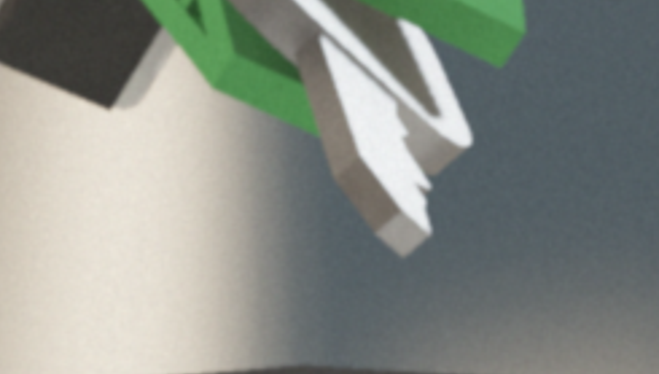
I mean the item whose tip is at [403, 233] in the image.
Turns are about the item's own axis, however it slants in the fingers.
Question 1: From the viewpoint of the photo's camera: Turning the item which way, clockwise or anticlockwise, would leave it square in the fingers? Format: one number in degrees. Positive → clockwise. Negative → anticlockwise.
-16

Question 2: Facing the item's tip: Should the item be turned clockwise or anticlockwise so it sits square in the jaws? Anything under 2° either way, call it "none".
Anticlockwise

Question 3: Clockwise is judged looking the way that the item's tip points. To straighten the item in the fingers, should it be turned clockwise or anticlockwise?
Clockwise
